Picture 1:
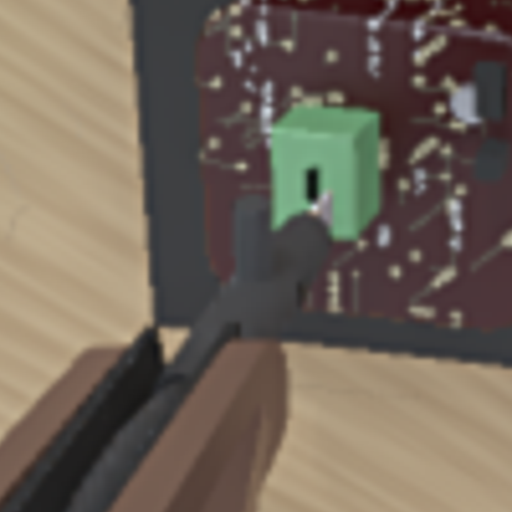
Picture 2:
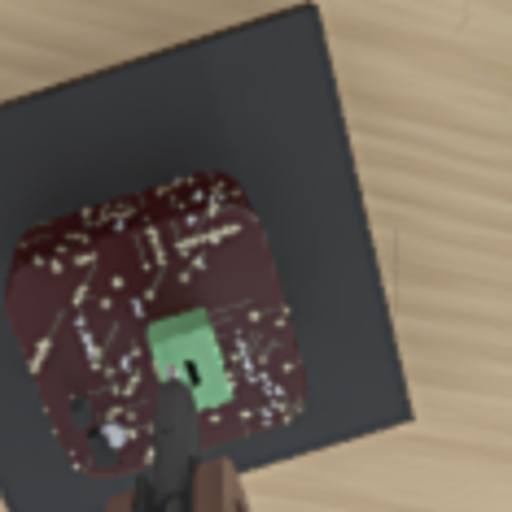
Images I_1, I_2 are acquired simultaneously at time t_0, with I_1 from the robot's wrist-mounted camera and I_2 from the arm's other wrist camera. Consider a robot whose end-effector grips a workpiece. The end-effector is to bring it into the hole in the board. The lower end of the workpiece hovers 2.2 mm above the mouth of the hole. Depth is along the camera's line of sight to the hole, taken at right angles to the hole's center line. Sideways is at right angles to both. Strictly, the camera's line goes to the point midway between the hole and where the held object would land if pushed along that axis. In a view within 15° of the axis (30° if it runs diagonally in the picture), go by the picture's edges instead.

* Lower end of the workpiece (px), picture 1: (329, 207)
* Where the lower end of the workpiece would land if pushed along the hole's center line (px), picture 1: (335, 199)
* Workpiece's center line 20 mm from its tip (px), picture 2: (176, 432)
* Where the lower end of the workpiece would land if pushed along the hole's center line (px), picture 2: (173, 370)
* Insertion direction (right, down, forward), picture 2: [-0.10, -0.47, 0.88]
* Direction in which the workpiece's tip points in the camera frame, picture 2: [-0.05, -0.48, 0.88]
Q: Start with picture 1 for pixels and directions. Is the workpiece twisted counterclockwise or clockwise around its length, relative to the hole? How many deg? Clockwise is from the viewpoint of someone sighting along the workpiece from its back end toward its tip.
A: Can't tell exactly from this view: somewhere between 23° clockwise and 12° counterclockwise. I'd look again from closer, or from another side.
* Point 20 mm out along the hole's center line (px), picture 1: (242, 260)
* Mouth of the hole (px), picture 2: (192, 373)
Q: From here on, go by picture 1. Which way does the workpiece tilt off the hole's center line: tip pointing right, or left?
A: Left
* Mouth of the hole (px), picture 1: (312, 185)
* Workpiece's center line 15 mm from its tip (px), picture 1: (286, 265)
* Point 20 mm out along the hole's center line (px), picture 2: (203, 427)
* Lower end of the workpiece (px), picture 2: (174, 375)
